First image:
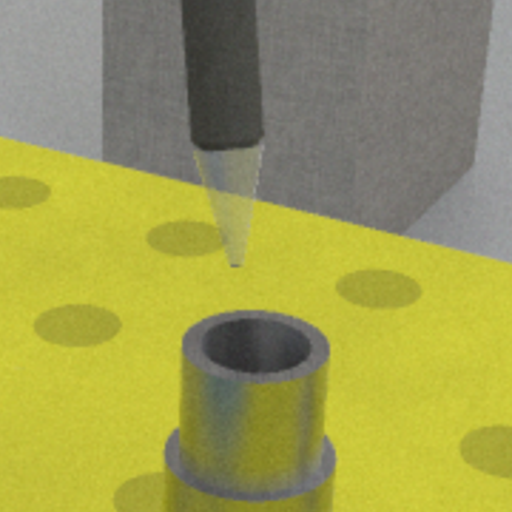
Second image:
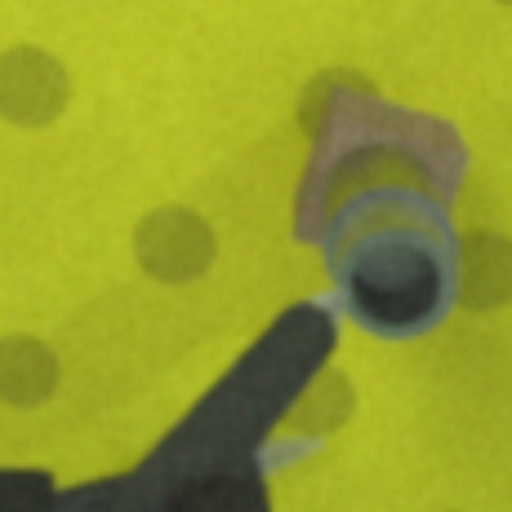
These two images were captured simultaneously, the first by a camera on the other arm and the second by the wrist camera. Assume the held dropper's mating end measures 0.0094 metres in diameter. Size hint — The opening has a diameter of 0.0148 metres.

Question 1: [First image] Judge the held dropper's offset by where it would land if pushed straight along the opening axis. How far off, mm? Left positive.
3 mm
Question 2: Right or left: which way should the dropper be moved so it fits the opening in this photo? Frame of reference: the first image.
right
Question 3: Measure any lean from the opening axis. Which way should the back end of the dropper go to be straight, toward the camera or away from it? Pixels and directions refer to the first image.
Toward the camera, by 17°.
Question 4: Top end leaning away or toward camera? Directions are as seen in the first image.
away
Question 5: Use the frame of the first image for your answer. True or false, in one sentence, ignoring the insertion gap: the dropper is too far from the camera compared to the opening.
True, it is too far from the camera.
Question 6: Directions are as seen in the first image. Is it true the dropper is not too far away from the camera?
No
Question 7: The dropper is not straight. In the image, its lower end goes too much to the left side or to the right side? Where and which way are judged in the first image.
right
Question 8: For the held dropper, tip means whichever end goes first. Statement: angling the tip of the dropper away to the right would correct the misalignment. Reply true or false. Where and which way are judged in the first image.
false
